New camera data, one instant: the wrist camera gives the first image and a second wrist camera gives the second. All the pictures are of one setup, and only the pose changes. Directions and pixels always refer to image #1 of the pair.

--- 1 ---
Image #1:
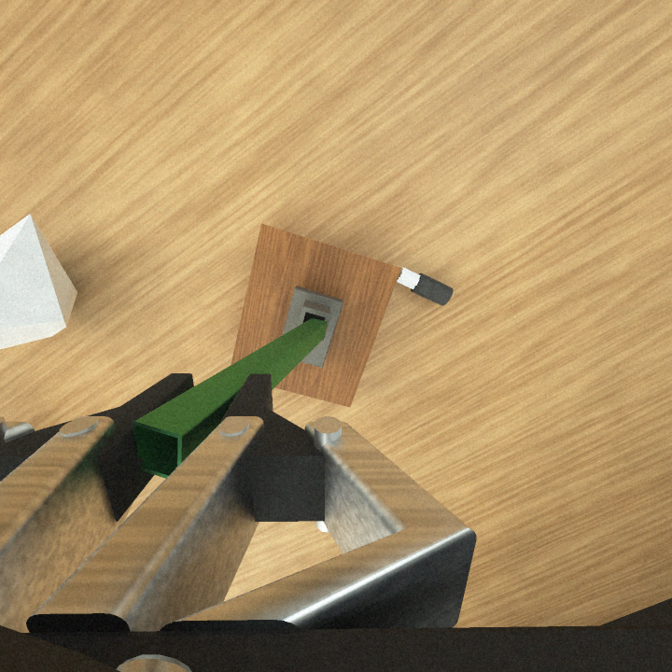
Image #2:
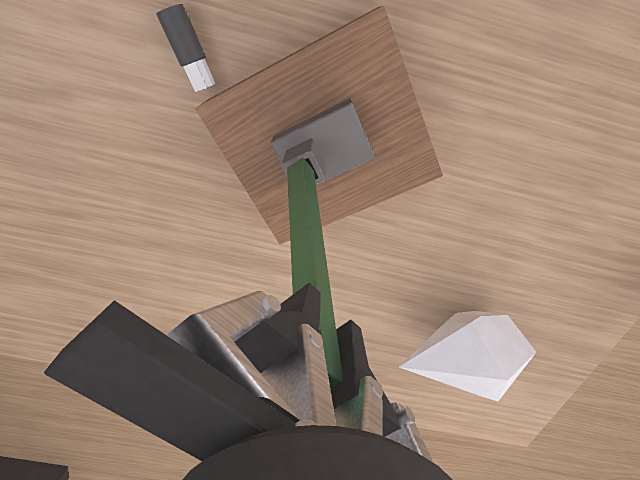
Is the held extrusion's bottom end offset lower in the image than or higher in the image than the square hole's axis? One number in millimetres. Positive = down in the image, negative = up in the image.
+1.3
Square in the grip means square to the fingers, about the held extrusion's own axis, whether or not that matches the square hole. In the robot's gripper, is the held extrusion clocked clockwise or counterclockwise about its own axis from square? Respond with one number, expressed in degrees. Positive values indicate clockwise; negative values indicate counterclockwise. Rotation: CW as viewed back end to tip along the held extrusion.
+8
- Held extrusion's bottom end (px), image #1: [317, 328]
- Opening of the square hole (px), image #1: [312, 324]

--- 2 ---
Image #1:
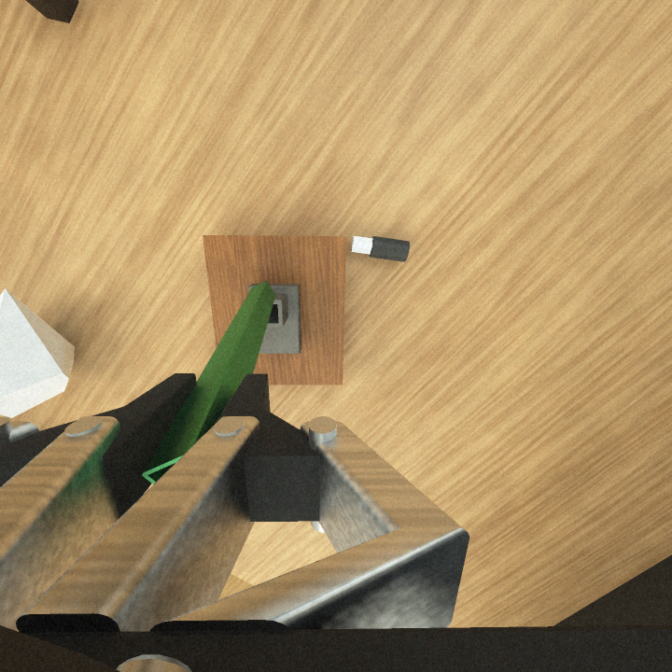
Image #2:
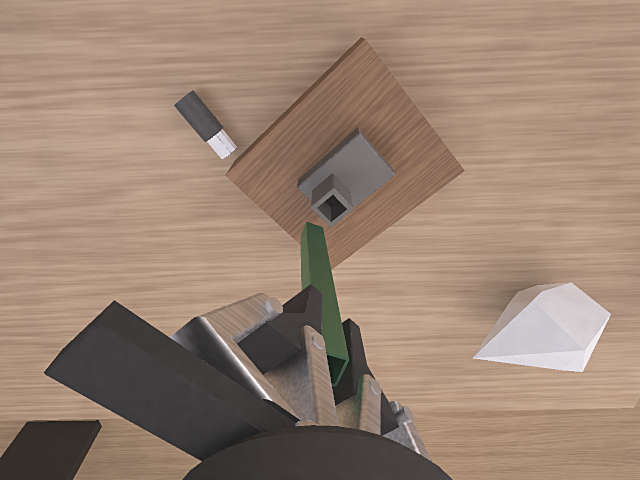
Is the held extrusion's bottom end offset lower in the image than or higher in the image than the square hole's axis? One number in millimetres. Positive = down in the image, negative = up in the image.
-14.6
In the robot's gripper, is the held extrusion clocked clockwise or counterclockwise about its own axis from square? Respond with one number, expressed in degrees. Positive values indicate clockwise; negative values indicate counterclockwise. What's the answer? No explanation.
-26
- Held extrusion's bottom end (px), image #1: [263, 292]
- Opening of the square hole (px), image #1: [268, 313]

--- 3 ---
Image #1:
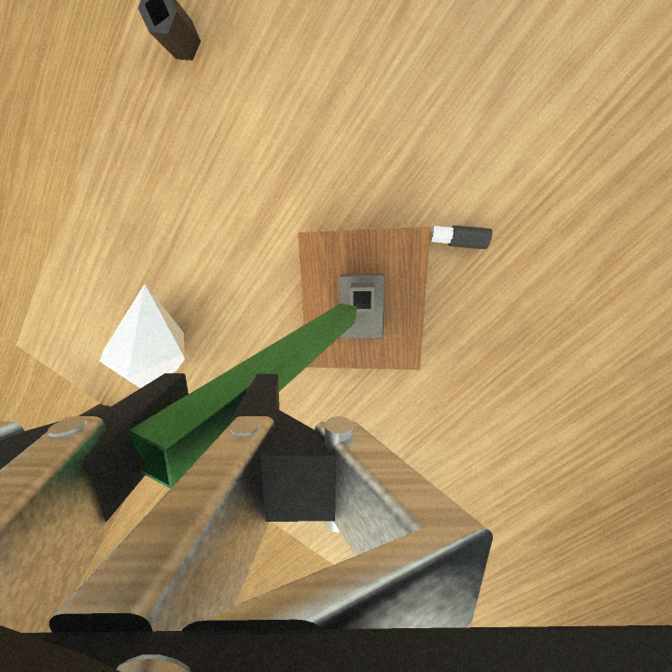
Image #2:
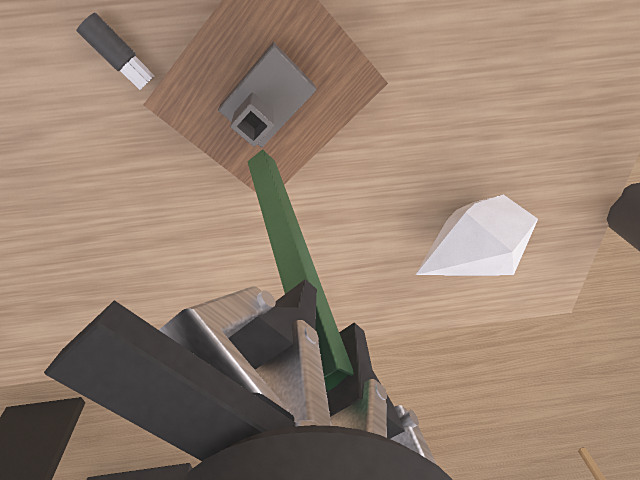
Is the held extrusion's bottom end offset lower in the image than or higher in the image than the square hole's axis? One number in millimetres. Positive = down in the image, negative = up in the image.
+0.8
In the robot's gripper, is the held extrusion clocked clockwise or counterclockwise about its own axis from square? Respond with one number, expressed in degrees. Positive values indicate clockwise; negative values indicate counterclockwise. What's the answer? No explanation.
+5
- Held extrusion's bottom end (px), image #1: [347, 313]
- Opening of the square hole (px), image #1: [362, 300]

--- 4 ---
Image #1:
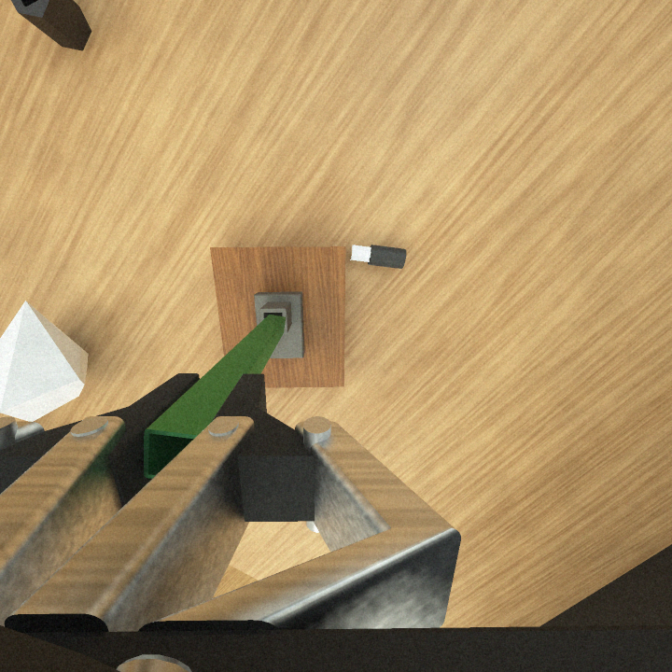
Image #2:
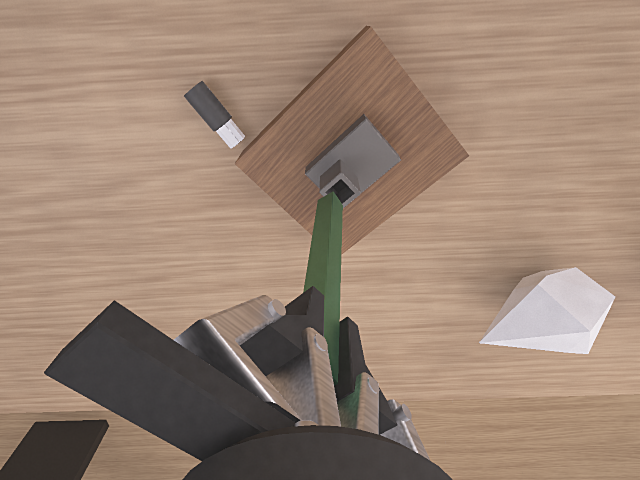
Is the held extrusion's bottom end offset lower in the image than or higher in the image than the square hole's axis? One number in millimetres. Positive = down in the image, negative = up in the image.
-3.2
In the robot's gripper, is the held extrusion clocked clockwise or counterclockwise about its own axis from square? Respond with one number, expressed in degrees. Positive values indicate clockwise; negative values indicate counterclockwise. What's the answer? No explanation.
+9
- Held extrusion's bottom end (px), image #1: [276, 324]
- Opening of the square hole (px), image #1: [273, 321]

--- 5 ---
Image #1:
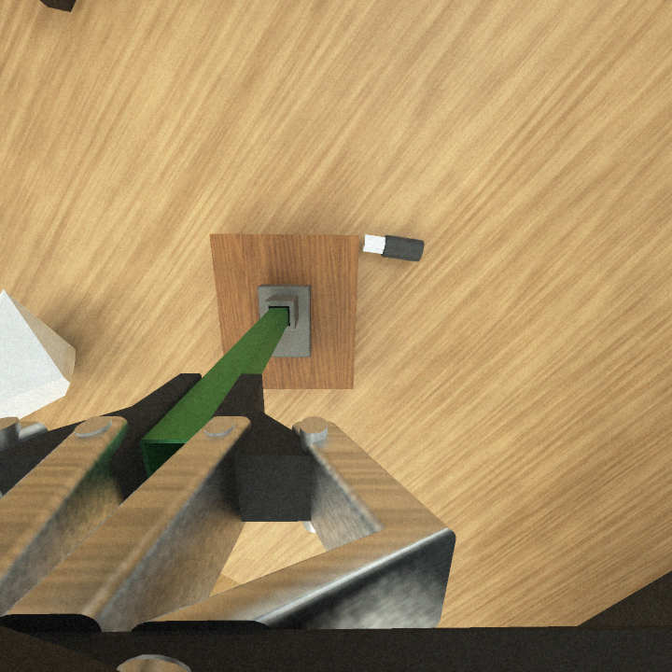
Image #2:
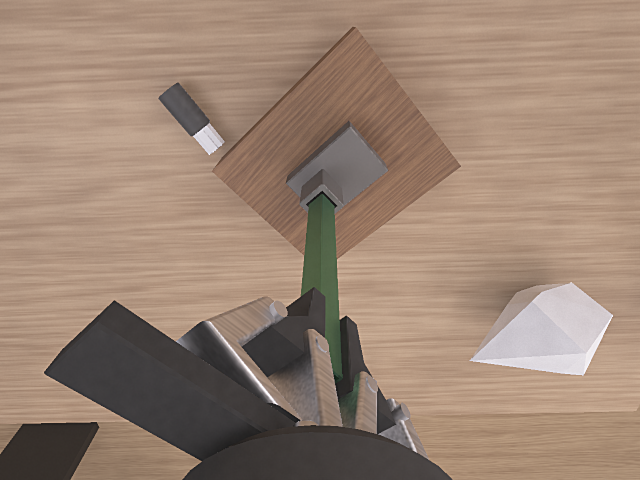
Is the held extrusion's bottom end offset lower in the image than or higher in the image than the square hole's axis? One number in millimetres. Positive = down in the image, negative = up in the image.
0.0
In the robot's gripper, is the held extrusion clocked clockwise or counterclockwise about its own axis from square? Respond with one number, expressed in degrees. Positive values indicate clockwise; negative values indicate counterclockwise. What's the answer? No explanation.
0
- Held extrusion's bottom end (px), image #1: [279, 316]
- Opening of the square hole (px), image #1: [279, 316]

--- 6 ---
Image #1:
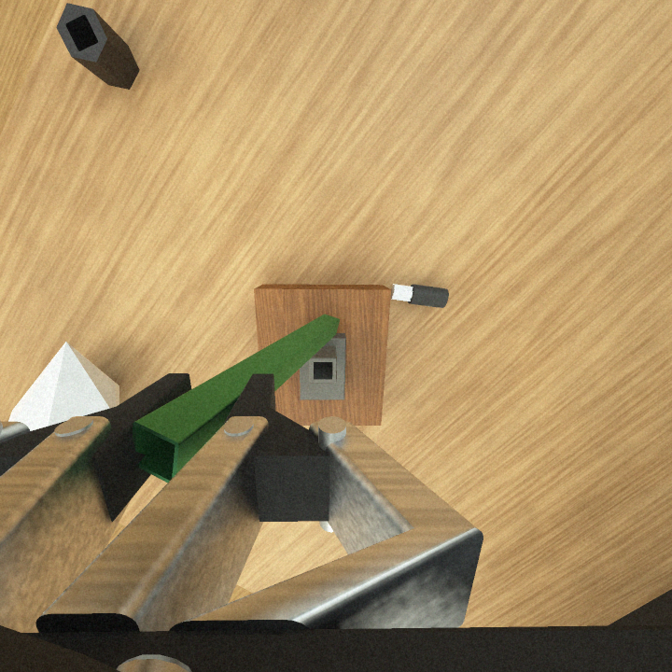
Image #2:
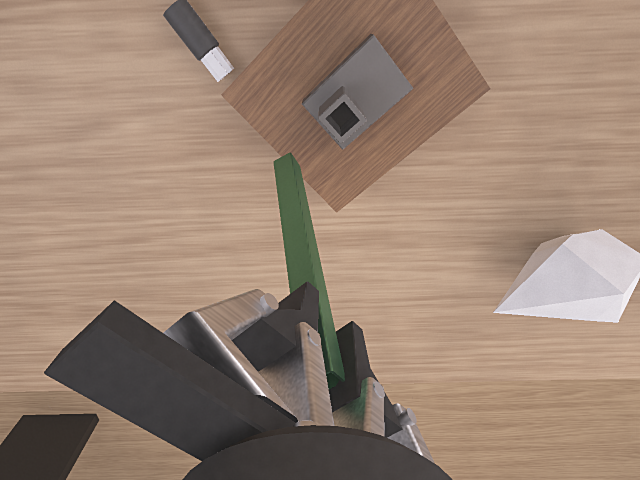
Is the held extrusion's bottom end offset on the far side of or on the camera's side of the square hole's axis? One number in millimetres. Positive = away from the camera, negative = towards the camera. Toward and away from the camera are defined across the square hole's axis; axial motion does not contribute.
-33.0
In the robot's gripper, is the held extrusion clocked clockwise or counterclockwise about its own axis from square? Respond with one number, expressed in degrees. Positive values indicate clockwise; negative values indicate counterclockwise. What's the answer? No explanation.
+15
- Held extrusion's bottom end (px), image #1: [329, 324]
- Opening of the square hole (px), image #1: [323, 370]
